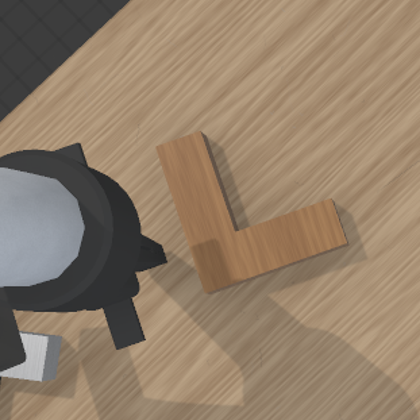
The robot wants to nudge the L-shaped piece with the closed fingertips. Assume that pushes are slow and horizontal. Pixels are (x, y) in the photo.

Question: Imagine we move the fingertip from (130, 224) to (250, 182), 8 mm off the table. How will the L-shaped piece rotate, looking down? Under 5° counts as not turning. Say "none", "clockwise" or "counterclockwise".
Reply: clockwise
